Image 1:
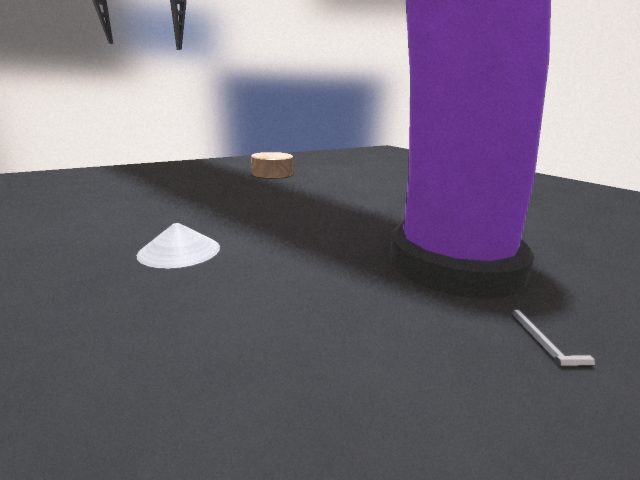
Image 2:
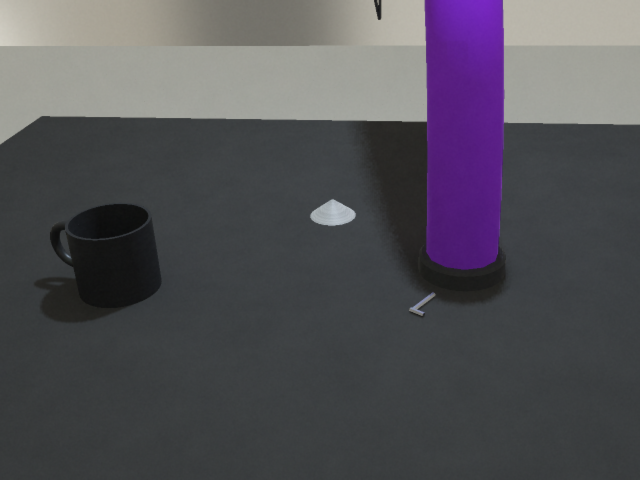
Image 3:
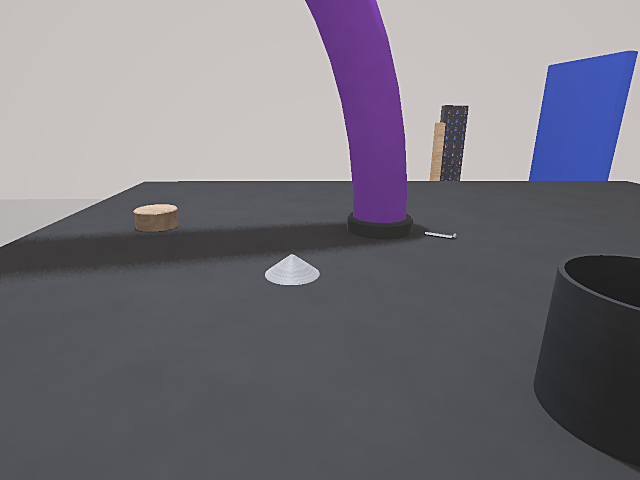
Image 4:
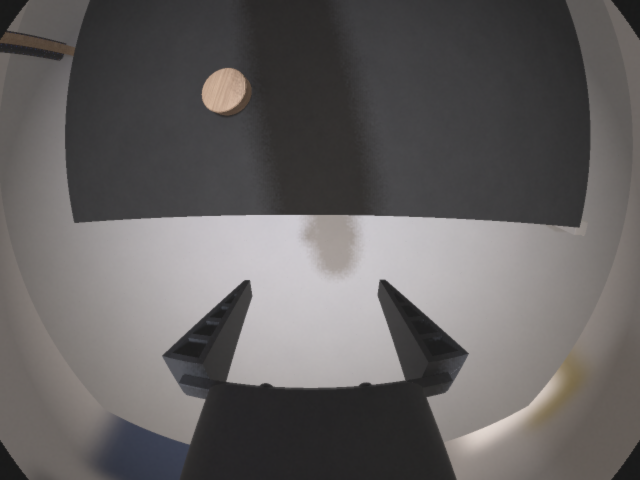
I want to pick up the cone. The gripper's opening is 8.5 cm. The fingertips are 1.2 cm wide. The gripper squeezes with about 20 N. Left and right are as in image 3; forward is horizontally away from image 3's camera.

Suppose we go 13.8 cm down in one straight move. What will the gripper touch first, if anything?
Nothing
